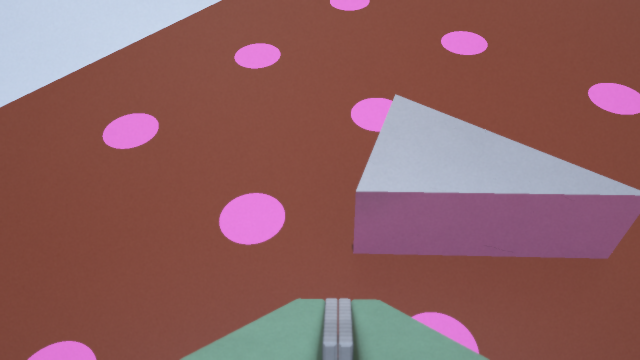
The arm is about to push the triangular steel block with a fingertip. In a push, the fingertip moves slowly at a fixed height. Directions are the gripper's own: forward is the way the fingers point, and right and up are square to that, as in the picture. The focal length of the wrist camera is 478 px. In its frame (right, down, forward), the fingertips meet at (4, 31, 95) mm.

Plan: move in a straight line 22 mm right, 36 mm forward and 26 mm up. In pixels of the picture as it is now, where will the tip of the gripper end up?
(421, 177)

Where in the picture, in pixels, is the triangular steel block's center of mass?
(452, 189)

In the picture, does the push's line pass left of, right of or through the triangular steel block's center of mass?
Left of it

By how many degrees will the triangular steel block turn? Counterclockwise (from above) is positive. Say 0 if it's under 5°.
-26

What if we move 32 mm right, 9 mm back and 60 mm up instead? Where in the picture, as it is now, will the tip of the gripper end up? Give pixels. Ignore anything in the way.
(548, 9)
